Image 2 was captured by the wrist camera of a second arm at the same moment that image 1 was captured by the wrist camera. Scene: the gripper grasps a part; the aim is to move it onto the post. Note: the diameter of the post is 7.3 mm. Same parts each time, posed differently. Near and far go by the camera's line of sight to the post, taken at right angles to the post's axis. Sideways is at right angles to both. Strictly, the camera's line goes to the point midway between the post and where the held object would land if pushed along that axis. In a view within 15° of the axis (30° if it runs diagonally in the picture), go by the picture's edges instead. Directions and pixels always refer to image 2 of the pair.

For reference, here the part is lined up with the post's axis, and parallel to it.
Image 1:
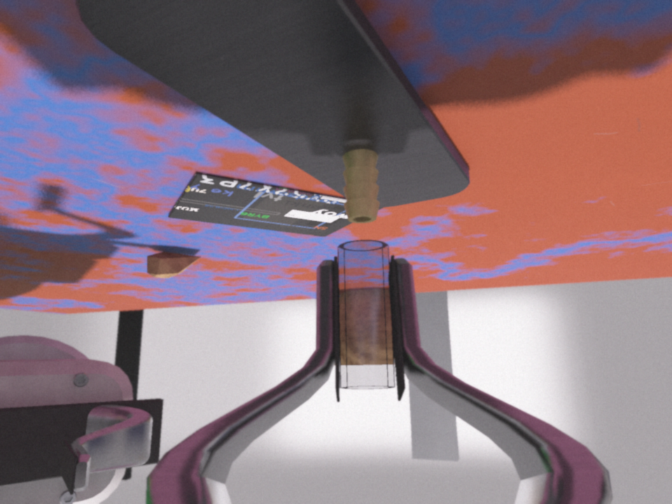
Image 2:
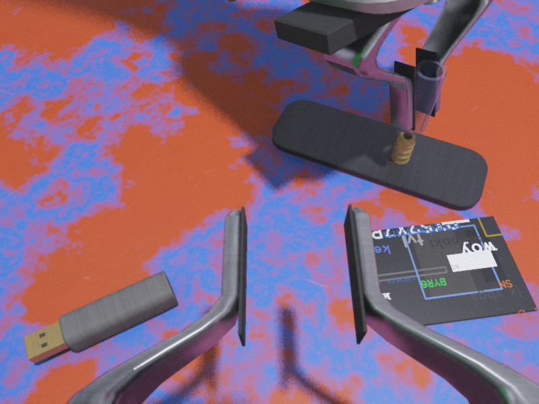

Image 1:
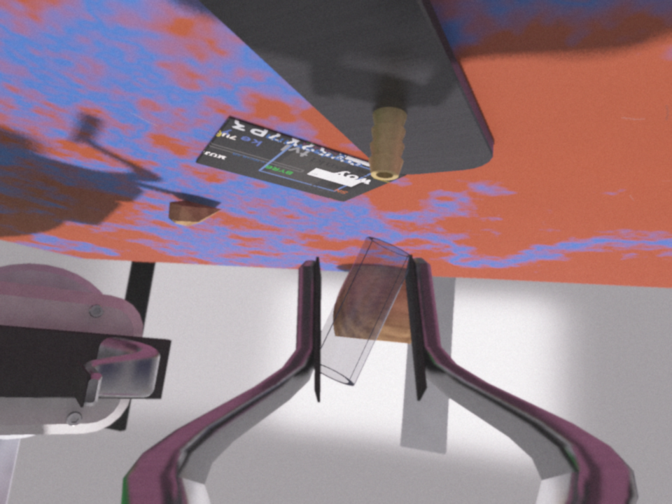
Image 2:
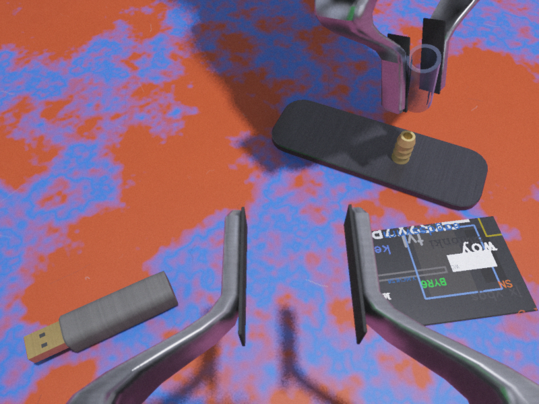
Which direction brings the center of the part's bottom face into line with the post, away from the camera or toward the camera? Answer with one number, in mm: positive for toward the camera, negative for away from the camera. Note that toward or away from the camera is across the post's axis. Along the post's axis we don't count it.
3
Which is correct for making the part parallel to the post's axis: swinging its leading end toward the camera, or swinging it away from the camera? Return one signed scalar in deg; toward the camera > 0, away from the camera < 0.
20
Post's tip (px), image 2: [407, 135]
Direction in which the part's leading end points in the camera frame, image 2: [0.24, 0.27, 0.93]

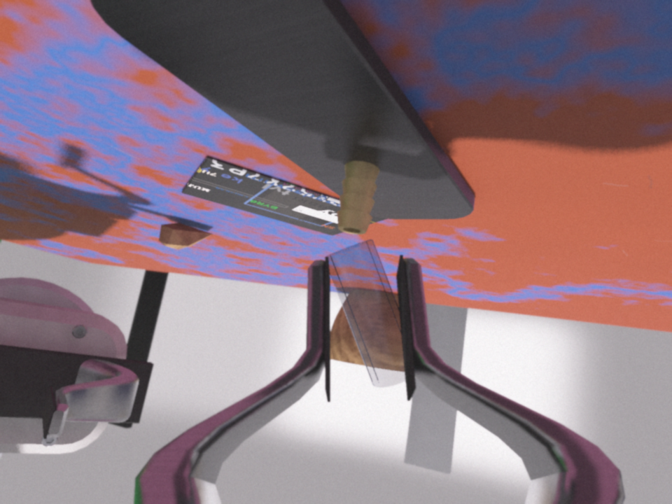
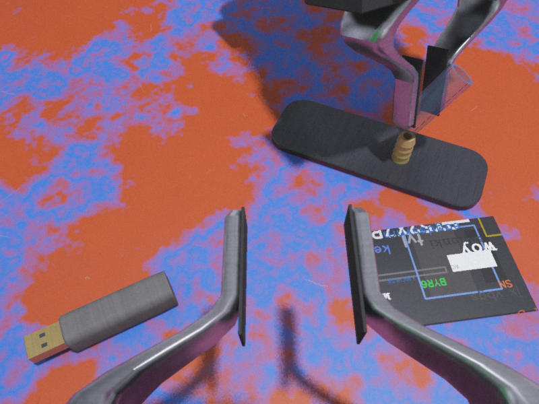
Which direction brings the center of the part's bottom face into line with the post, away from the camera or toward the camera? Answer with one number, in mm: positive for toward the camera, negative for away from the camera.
1
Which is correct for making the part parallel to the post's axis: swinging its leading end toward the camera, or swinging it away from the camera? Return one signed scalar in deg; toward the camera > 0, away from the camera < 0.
-20
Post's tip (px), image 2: [407, 135]
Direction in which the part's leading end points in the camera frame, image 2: [-0.52, 0.55, 0.66]
